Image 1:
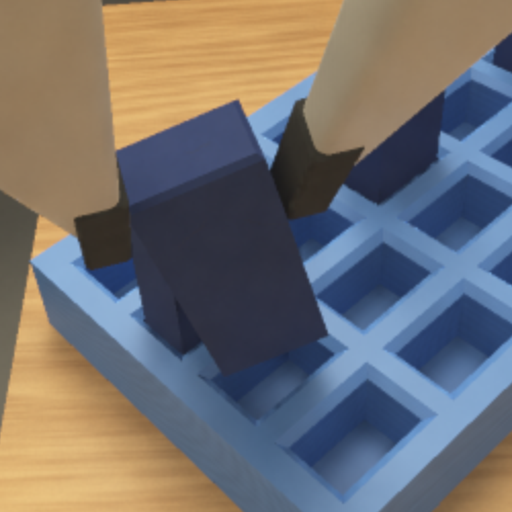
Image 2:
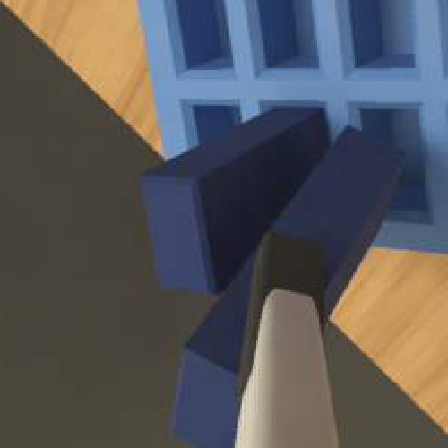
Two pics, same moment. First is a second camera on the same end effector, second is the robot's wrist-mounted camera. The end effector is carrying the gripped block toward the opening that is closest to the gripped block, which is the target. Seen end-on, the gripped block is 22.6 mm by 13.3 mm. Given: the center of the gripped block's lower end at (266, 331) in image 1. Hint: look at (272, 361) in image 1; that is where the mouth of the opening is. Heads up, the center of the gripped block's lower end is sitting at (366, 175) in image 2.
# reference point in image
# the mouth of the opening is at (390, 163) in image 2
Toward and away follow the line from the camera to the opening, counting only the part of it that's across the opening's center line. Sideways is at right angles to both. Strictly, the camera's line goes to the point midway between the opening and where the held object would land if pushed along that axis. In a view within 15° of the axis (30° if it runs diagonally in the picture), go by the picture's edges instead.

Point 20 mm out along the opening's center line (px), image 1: (269, 300)
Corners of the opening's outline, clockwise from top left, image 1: (209, 374), (287, 312), (335, 348), (256, 415)
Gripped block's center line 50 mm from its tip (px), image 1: (202, 197)
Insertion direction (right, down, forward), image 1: [0.12, 0.72, 0.69]
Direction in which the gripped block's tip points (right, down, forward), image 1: [0.31, 0.55, 0.78]
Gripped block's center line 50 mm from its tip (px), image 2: (250, 354)
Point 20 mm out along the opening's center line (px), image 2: (348, 196)
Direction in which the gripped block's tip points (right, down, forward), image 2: [0.39, -0.52, 0.76]
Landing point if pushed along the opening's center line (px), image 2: (383, 162)
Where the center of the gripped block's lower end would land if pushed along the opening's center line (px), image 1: (268, 356)

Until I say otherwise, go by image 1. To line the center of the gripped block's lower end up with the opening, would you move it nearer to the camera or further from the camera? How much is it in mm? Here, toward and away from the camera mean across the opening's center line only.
Nearer, 1.2 mm

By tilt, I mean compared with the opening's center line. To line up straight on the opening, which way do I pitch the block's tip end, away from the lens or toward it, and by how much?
Toward the lens, 11°

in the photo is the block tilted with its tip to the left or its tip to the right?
right

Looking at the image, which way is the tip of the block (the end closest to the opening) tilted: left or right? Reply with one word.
right

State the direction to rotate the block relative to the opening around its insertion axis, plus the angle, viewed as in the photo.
counterclockwise, 27°

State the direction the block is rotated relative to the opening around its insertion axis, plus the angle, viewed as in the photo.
clockwise, 27°

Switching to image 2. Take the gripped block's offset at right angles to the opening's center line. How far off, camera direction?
1.1 mm too far from the camera.

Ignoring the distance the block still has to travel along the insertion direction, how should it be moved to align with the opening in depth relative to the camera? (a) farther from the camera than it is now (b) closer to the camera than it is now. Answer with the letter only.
b
